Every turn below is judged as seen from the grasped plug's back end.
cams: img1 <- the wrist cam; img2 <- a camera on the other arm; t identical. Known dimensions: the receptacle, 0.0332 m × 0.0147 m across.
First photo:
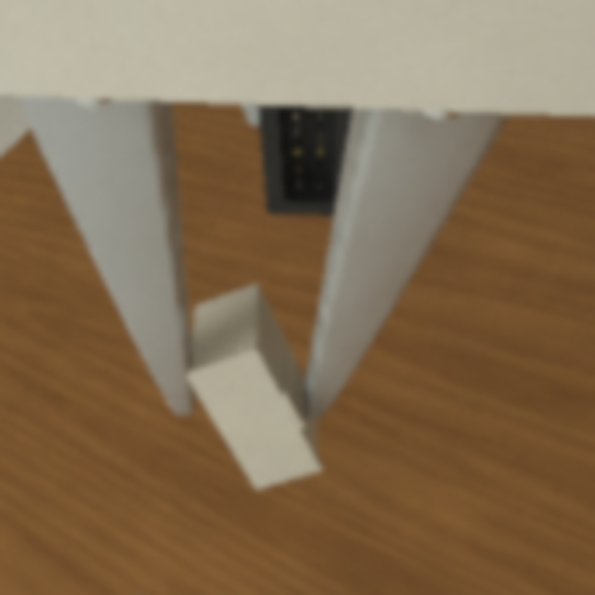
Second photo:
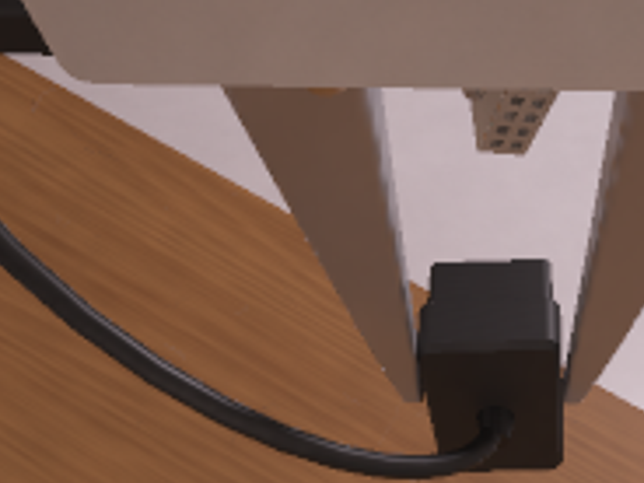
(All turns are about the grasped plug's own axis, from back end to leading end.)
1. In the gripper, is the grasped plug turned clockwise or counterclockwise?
counterclockwise
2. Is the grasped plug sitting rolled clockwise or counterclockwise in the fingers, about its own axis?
counterclockwise
